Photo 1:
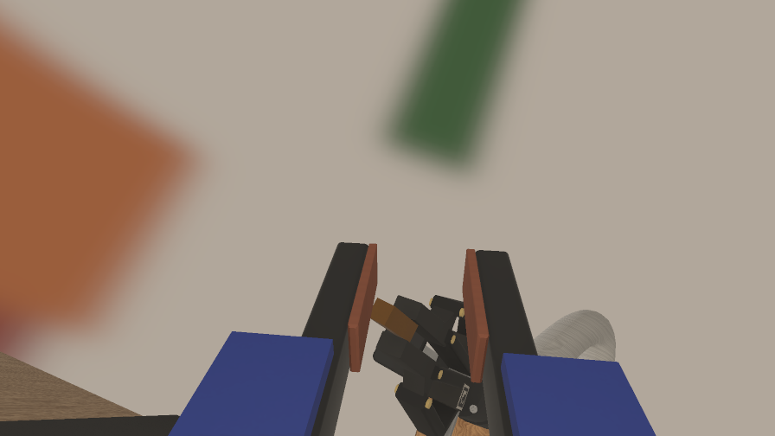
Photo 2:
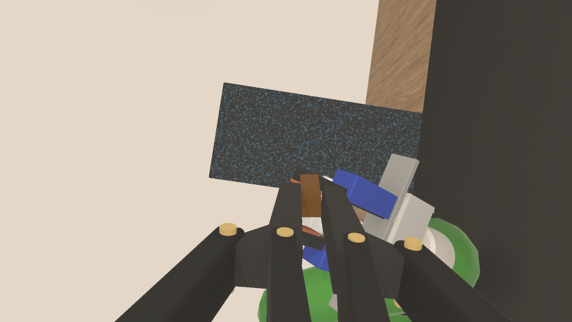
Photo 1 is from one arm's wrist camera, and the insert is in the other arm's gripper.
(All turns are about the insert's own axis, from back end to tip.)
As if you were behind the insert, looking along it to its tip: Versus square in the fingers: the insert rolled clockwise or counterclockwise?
Counterclockwise
